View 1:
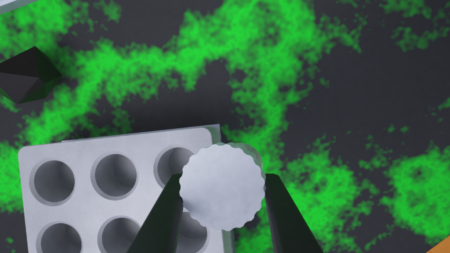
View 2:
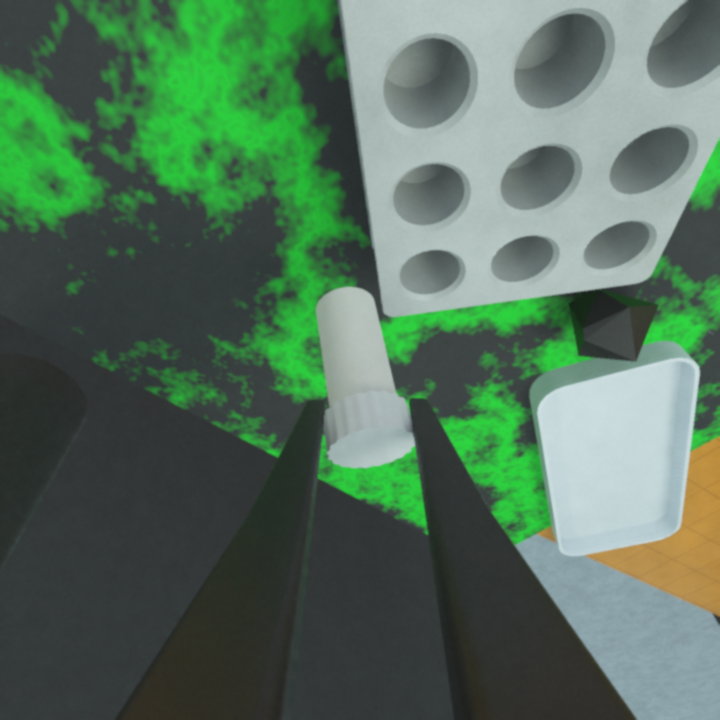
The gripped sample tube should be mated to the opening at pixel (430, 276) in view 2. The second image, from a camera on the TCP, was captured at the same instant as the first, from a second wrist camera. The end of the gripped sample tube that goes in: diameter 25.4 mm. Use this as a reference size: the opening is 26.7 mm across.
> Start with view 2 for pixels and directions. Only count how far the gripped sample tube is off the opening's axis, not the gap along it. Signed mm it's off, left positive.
38.3 mm
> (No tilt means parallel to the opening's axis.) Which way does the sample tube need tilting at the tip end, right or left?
Right
